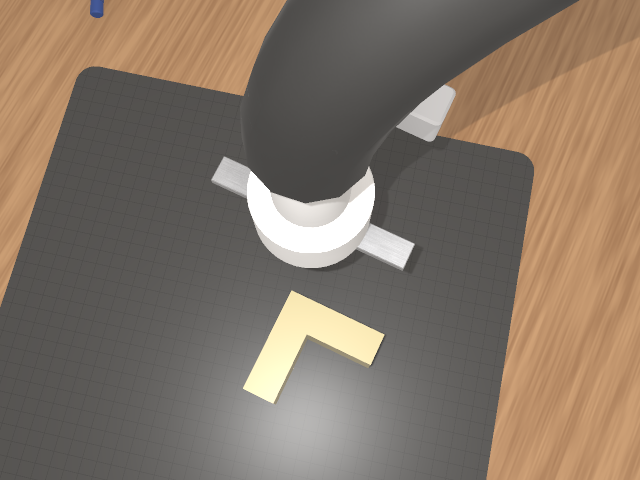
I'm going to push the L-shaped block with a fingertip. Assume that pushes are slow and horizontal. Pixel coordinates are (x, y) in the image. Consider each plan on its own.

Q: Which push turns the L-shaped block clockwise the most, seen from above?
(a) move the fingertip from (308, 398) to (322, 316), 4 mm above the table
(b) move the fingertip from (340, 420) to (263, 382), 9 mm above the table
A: (b)

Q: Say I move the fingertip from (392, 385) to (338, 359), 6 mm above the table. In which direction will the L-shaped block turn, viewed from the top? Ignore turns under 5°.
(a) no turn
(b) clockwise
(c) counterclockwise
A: a

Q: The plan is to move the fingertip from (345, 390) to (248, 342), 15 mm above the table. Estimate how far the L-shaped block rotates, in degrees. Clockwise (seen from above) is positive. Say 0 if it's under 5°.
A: 32
